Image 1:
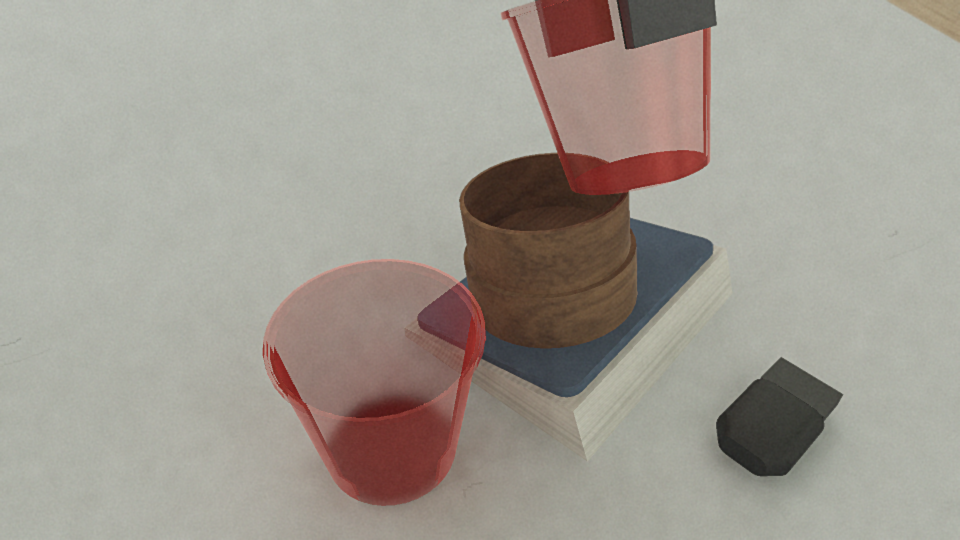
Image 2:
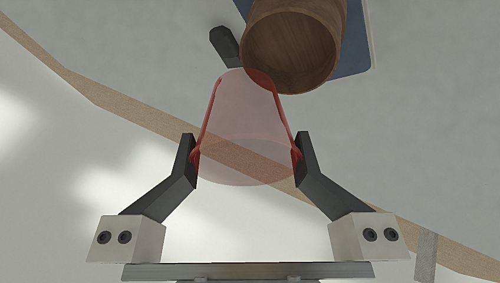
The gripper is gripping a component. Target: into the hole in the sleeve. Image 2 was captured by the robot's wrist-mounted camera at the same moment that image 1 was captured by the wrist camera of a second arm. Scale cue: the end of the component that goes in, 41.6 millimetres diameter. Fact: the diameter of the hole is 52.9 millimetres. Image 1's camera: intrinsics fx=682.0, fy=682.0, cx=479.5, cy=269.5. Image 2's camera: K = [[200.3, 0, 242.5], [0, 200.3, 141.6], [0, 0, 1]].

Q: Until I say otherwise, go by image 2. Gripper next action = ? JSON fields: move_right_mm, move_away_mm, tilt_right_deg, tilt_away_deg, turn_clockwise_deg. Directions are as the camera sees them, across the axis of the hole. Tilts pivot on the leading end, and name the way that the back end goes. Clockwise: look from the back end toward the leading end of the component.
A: {"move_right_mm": 18.1, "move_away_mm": -27.1, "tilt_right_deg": -16, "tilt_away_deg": 5, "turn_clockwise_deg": 0}
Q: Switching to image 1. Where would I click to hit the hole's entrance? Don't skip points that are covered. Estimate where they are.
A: [542, 189]
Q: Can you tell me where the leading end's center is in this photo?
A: [638, 172]
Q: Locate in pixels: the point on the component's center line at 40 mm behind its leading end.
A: [613, 36]
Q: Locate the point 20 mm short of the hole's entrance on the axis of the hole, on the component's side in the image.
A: [536, 132]
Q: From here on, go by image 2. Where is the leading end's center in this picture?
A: [244, 93]
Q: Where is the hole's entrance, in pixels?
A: [285, 60]
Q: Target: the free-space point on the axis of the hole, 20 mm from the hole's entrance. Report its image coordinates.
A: [279, 84]
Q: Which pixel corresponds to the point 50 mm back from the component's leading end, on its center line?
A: [245, 160]
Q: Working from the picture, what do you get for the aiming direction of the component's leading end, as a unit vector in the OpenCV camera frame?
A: [-0.01, -0.85, 0.52]
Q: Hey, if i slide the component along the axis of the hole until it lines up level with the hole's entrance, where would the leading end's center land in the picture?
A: [248, 83]
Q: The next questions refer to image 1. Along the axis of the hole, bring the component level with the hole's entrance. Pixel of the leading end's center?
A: [638, 200]
